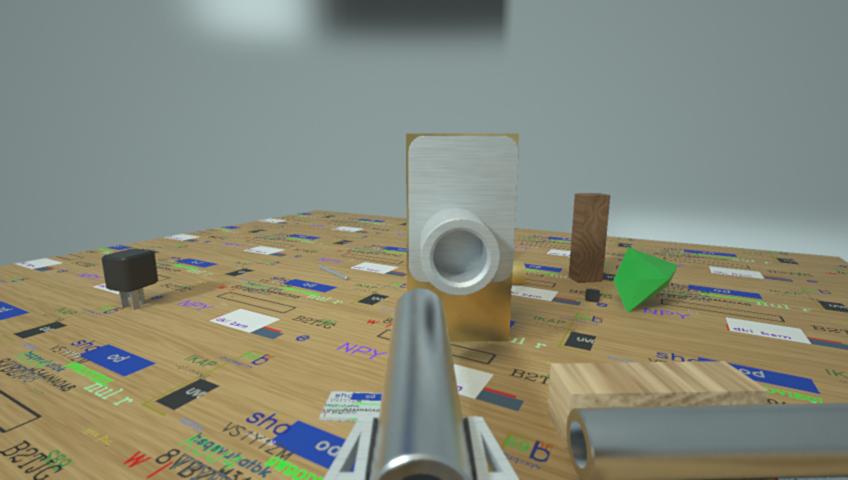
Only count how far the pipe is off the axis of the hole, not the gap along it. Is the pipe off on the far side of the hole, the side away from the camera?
Yes
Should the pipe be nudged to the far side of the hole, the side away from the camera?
No
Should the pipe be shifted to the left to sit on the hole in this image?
No
